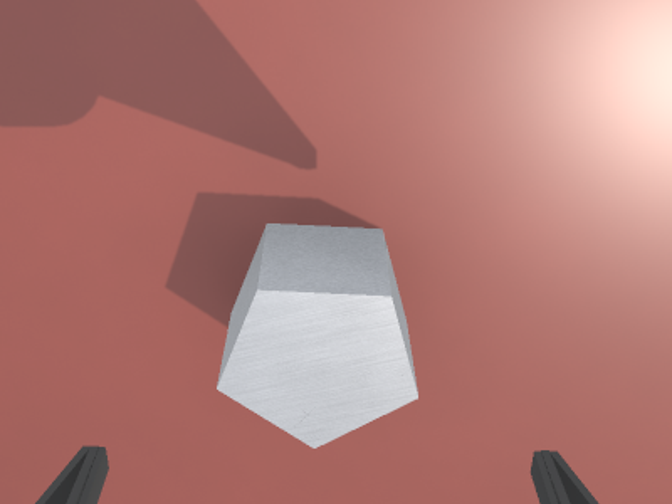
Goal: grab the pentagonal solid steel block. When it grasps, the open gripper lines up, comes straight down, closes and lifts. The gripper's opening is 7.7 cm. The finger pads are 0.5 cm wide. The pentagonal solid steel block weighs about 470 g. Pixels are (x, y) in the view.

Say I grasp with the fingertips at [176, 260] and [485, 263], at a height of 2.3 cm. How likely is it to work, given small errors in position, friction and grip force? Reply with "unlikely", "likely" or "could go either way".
could go either way
